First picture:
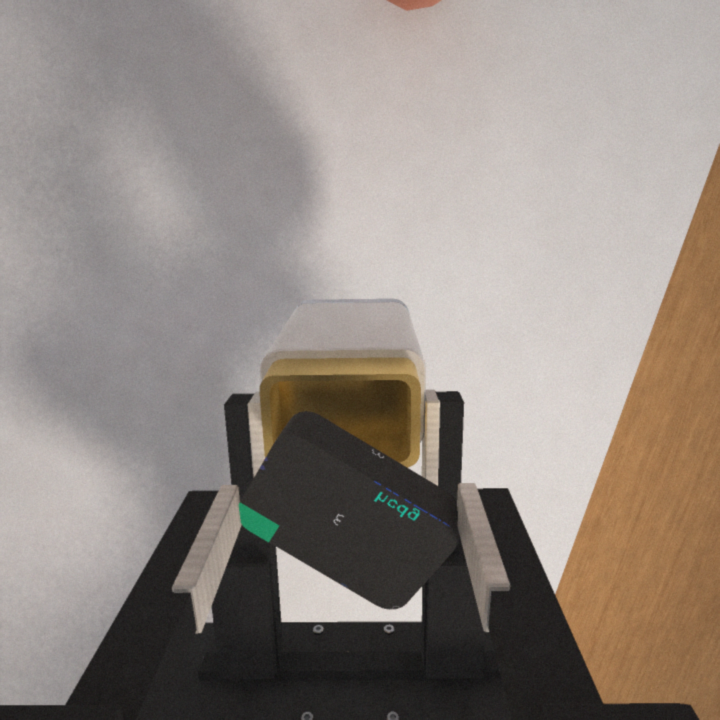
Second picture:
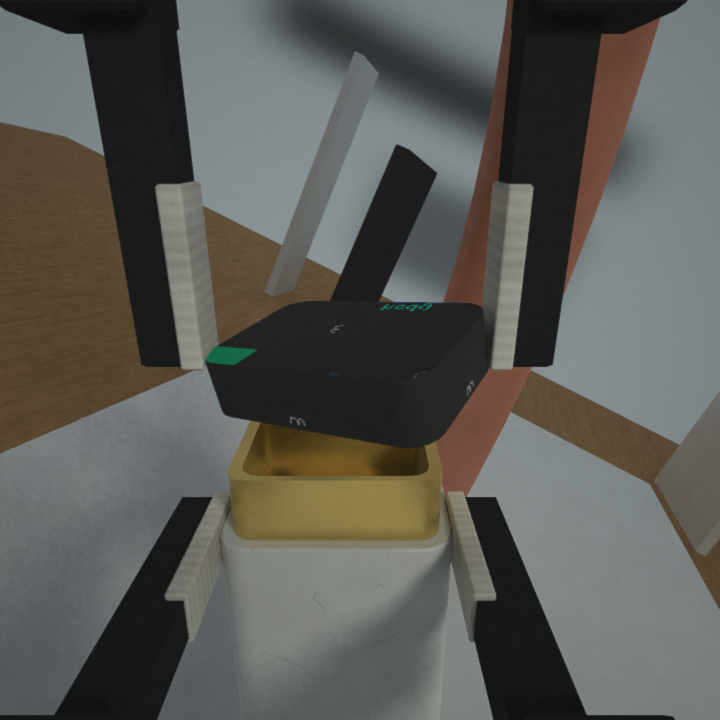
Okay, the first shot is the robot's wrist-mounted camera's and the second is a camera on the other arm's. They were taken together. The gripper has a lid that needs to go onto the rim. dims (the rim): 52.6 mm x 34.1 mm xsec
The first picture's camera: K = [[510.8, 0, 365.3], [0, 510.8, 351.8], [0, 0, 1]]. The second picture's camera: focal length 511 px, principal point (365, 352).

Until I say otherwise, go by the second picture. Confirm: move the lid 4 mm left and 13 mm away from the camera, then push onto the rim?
No. Swing the lid's tail end 11° right and 3° away from the camera, pivoting on its leading end. Twist it 31° counterclockwise, as seen from its tail end. Then make that move, and push it straight on.

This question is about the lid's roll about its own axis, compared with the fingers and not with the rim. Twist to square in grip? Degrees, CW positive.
-30°
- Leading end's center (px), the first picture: (353, 496)
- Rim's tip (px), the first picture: (341, 423)
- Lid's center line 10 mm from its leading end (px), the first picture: (345, 518)
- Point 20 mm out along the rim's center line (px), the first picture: (337, 452)
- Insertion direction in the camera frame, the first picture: [0.01, -0.30, 0.95]
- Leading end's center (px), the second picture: (352, 387)
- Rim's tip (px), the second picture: (338, 443)
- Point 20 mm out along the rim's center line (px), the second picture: (336, 374)
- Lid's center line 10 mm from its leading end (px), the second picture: (344, 347)
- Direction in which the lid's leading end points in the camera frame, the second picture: [0.18, 0.90, 0.40]
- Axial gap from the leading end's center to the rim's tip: 22 mm
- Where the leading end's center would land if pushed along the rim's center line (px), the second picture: (353, 471)
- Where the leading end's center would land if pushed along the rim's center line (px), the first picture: (355, 458)

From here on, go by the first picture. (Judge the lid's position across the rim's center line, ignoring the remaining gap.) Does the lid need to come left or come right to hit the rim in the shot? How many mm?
Left, 6 mm

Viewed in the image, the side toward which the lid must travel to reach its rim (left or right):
Left
